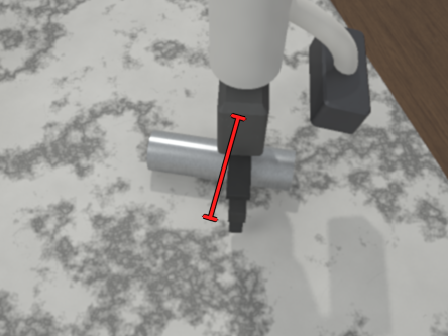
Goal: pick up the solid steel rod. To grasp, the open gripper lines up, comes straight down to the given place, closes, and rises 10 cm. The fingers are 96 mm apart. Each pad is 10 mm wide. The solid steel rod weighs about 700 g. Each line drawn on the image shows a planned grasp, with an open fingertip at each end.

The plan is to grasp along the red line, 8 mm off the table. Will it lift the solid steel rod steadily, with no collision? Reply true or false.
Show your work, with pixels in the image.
Open fingertips: [210, 217] and [238, 117]
Way in: clear.
The fingers overlap it by 24 mm from their tips.
Width at the pads: 32 mm
Once gripped, the pads press on it head-on.
Weight: about 700 g
Center of mass: [221, 160], 2 mm horizontally from the middle of where it's gripped
The pads can hold that.
Answer: true
